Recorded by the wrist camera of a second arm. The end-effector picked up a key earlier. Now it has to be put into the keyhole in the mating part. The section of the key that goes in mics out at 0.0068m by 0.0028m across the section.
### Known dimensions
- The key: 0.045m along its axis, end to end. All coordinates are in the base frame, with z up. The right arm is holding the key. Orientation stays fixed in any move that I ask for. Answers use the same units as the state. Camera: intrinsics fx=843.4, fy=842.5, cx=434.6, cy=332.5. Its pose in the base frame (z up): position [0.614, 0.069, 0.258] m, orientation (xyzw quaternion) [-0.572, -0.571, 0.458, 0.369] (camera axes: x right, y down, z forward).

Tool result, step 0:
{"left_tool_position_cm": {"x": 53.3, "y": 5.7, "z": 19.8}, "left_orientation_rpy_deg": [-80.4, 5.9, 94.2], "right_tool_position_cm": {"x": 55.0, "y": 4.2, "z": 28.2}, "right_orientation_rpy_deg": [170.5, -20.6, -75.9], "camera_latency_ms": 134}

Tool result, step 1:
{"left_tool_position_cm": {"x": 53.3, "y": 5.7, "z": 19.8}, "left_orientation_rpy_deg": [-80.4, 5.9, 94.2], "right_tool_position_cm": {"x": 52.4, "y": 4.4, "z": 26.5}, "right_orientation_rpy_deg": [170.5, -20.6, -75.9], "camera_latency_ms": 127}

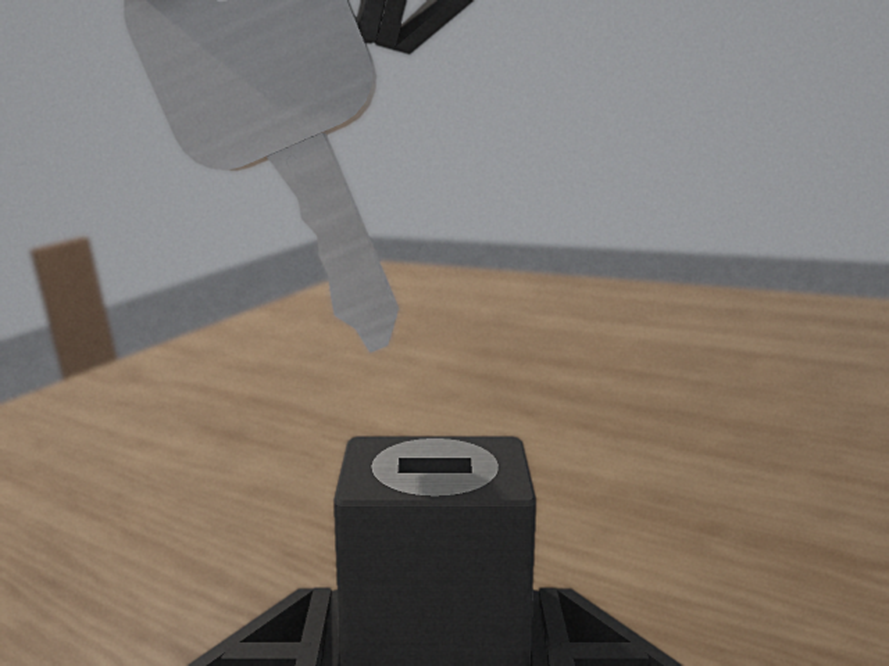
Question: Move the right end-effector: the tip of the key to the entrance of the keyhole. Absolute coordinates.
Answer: {"x": 53.2, "y": 4.9, "z": 25.5}
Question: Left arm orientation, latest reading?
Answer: [-80.4, 5.9, 94.2]
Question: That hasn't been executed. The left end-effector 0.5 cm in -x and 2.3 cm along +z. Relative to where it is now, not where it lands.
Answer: {"x": -0.5, "y": 0.0, "z": 2.3}
